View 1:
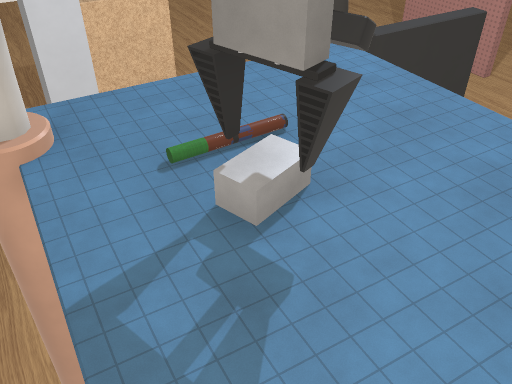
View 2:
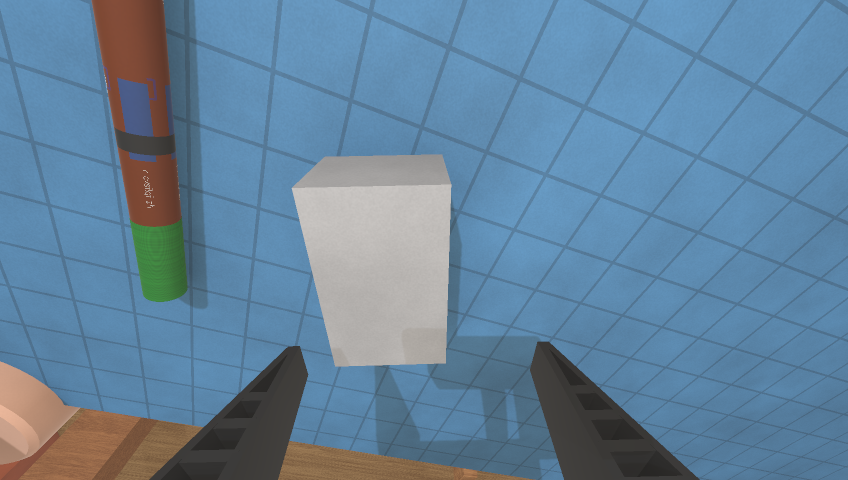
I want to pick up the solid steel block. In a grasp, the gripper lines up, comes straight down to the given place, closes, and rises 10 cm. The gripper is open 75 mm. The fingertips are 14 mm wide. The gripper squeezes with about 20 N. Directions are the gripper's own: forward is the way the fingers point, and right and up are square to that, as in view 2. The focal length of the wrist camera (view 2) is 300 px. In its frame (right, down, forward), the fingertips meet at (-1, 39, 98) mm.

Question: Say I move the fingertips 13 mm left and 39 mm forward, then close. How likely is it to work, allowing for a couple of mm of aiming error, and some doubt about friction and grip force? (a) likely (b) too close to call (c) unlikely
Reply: a

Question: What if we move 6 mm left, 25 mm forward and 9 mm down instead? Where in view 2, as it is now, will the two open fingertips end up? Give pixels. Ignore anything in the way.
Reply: (314, 324) and (495, 321)

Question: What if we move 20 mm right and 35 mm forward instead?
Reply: (378, 291) and (552, 288)

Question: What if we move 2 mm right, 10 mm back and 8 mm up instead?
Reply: (294, 372) and (558, 366)
